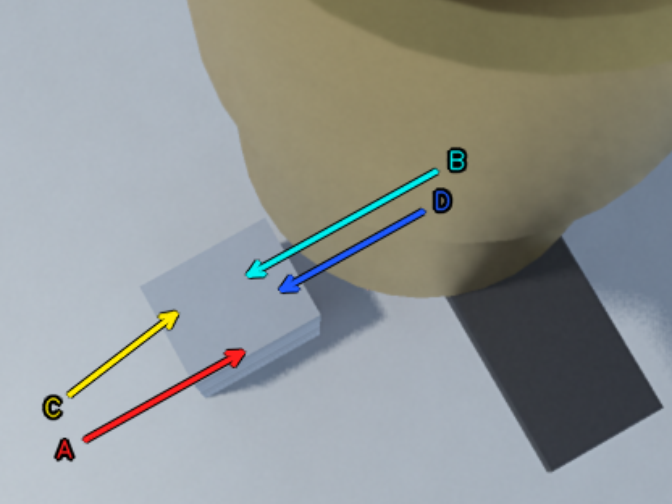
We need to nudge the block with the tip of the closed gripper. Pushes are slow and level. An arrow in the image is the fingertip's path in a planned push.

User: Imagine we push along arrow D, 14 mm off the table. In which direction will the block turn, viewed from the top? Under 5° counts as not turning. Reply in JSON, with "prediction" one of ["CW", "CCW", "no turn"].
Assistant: {"prediction": "no turn"}
